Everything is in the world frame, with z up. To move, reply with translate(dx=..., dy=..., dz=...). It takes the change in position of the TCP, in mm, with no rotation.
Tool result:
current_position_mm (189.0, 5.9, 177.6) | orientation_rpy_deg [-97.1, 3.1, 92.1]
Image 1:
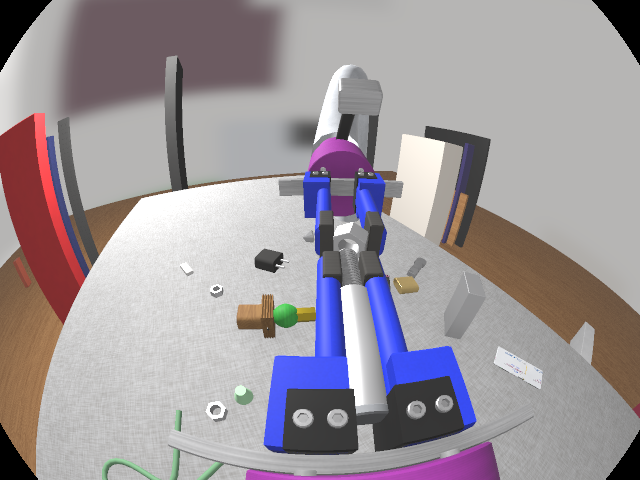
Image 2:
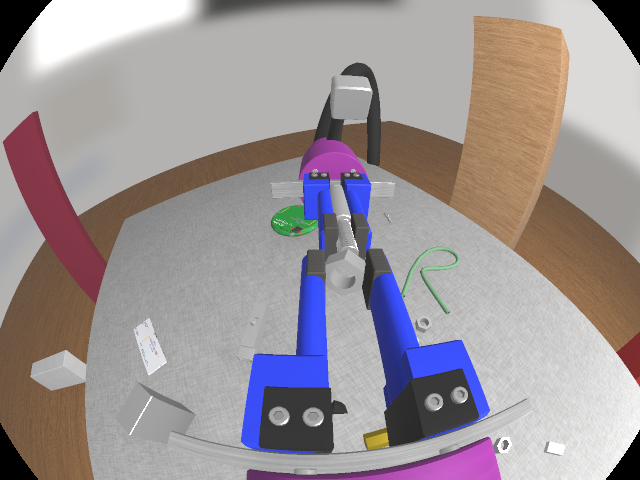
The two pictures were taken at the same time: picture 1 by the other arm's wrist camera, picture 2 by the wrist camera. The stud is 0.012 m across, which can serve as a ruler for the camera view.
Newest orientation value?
[-97.1, 3.1, 92.1]
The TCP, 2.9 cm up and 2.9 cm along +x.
translate(dx=29.0, dy=0.0, dz=29.0)
